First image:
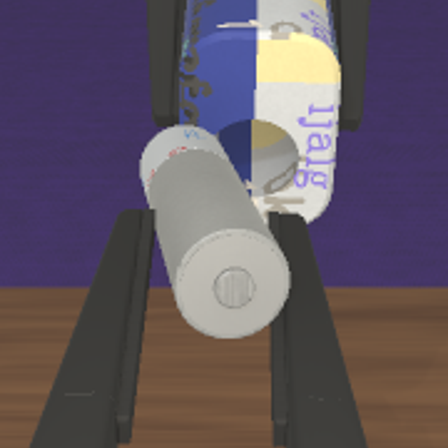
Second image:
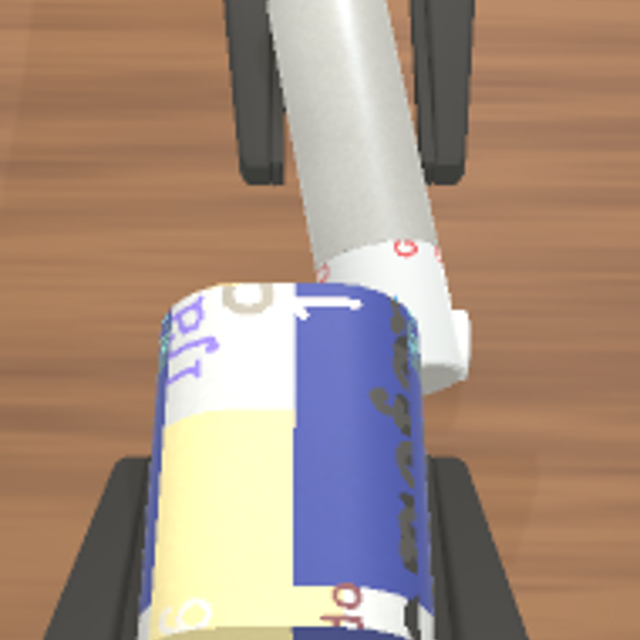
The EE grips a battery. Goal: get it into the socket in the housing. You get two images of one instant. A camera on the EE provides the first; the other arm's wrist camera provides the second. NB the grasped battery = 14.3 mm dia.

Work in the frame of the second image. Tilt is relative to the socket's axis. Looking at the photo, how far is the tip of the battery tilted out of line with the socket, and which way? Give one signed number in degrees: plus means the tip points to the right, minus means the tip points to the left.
9°

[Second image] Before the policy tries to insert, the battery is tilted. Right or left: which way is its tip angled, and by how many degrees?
Right, 9 degrees

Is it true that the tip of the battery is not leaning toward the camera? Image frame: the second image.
Yes

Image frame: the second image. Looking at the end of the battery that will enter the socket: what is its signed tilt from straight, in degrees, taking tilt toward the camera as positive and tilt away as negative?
-18°

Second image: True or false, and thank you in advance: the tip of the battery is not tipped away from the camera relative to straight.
False

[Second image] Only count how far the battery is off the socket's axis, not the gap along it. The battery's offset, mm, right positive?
11 mm

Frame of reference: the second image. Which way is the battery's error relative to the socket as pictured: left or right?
Right
